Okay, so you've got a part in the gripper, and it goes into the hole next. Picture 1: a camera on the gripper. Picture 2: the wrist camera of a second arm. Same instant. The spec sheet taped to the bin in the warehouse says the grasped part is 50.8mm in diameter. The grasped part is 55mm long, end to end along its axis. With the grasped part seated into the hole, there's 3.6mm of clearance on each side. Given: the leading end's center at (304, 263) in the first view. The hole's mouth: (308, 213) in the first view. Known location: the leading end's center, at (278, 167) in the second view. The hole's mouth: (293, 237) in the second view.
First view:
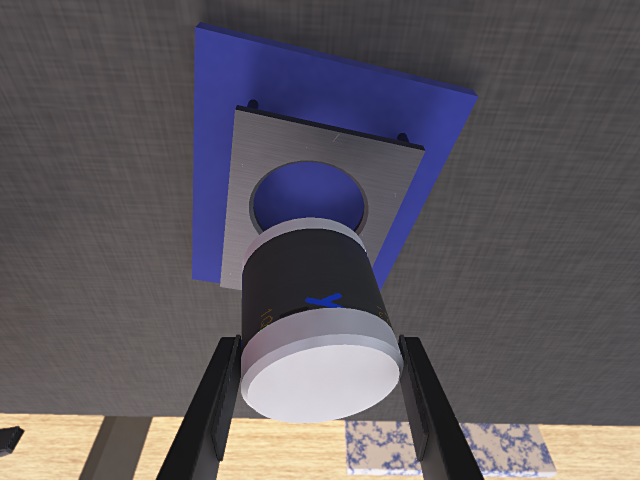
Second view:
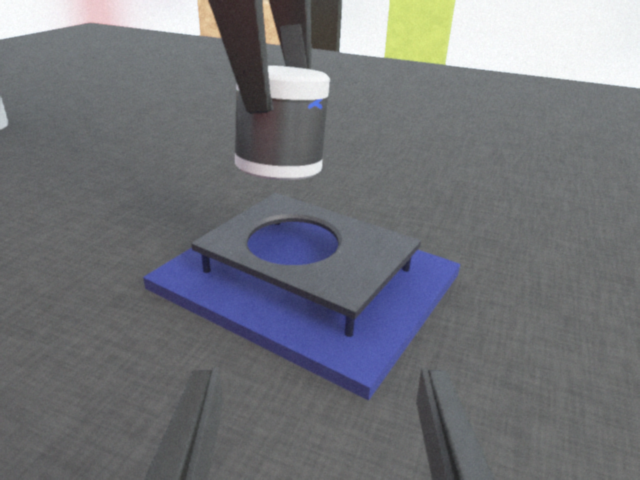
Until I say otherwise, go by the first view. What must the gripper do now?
Swing the part's back end 8.2° left, pivoting on its leading end. Shift the part 9 mm away from the camera. Then slide it straight in.
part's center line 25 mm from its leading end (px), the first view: (312, 311)
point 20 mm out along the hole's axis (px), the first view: (307, 238)
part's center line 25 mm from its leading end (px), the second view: (280, 125)
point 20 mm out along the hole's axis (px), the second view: (293, 209)
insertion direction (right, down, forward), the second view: [-0.03, 0.85, 0.52]
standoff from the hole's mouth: 46 mm
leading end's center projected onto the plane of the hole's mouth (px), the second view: (279, 234)
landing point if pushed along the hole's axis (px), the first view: (307, 198)
